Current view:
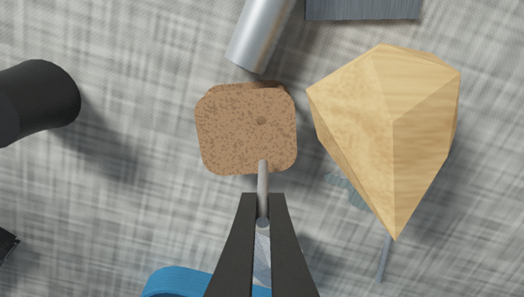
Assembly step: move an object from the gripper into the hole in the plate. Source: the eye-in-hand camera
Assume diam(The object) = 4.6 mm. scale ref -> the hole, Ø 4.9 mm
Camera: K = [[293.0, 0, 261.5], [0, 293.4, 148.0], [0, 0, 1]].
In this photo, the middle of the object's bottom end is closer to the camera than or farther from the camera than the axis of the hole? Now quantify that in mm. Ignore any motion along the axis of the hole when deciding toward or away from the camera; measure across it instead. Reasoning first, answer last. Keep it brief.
Tip at [263, 163], hole at [261, 121]
Gap along the axis ≈ 6.5 mm
Pushed straight in, it lands at [263, 157]
Its miss has a component of 36.6 px farther from the camera
Scale that way ≈ 1.9 px/mm
Offset = 36.6 / 1.9 = 19.3 mm
Final answer: farther, 19.3 mm
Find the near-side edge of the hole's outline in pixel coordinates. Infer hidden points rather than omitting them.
[262, 116]
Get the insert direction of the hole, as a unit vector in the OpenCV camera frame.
[0.01, -0.38, 0.93]
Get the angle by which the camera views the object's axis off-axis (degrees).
25°
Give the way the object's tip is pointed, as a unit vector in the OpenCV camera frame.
[0.01, -0.38, 0.93]
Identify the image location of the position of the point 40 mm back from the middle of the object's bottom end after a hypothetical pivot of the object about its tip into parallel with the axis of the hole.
[262, 210]
